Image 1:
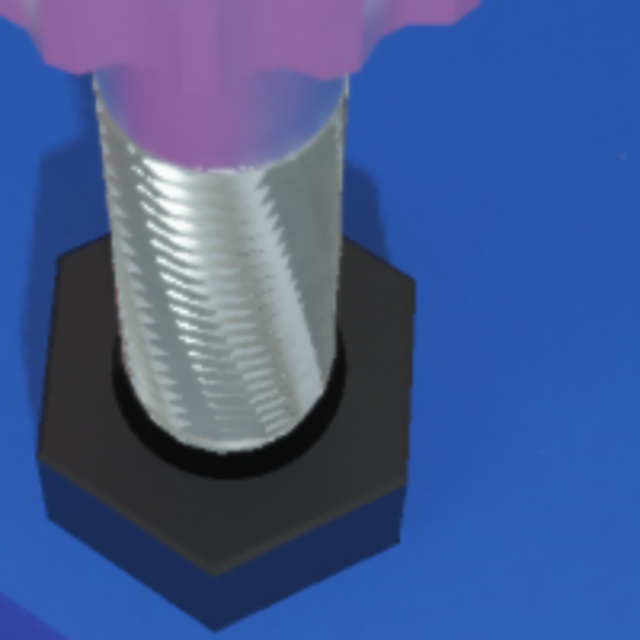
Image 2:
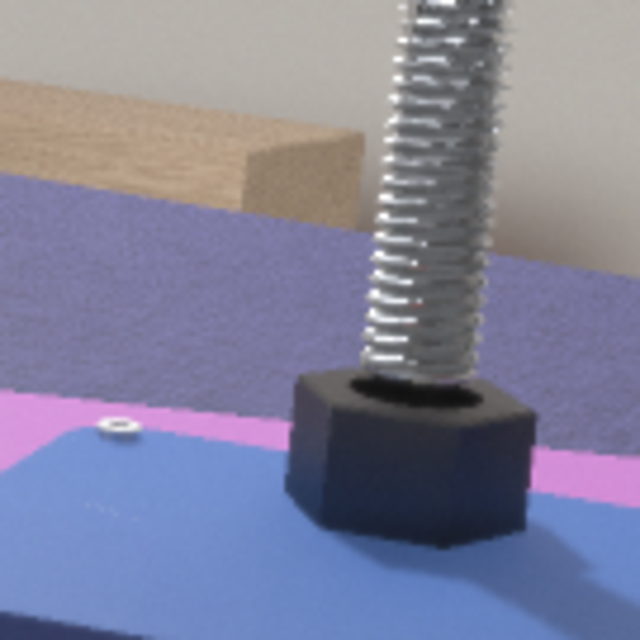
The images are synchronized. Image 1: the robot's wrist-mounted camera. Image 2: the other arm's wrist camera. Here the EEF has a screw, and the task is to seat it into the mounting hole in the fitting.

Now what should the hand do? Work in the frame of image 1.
It's lined up and straight, so slide it straight in.

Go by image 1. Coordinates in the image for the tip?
(228, 353)

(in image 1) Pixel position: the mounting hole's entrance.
(228, 365)

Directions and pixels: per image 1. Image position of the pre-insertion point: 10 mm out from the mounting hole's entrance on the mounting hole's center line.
(228, 302)

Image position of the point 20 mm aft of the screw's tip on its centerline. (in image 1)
(225, 218)

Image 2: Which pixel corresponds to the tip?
(418, 372)

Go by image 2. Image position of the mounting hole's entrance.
(415, 391)

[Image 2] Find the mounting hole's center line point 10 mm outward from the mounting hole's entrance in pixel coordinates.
(426, 290)

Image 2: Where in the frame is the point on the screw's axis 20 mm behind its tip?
(440, 169)

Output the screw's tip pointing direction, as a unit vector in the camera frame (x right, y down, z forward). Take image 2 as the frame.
[-0.11, 0.99, 0.04]

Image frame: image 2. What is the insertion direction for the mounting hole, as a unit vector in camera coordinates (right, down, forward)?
[-0.10, 0.99, 0.05]

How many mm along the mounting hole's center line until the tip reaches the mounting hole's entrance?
2.0 mm

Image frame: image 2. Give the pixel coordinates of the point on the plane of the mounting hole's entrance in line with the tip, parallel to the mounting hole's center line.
(416, 391)

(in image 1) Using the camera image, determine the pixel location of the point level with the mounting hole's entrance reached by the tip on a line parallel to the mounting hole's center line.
(228, 365)

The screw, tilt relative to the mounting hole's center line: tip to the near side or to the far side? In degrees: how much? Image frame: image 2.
0°

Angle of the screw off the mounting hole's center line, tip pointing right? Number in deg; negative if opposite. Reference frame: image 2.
0
